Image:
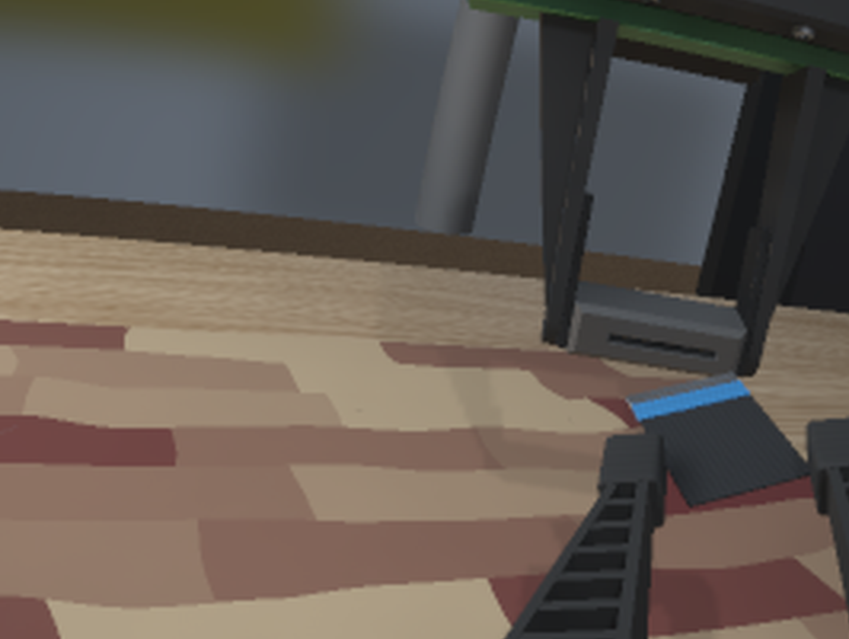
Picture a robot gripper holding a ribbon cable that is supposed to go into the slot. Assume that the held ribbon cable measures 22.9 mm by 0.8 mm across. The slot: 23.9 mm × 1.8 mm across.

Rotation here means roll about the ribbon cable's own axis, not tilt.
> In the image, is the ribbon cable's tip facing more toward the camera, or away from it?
away
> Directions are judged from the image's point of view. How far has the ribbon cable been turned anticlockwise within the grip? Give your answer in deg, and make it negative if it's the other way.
-1
